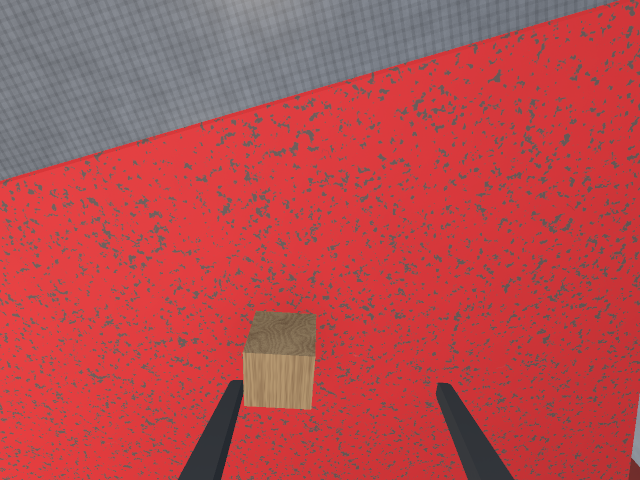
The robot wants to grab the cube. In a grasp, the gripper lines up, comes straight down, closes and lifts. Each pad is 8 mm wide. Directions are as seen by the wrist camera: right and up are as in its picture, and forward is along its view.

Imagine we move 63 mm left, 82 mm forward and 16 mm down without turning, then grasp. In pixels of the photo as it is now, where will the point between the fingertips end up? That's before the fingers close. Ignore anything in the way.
(238, 357)

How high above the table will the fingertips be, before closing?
21 mm

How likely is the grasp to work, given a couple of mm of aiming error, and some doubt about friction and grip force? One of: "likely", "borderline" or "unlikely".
unlikely

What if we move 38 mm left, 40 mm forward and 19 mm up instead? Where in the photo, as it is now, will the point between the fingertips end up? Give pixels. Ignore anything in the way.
(266, 319)
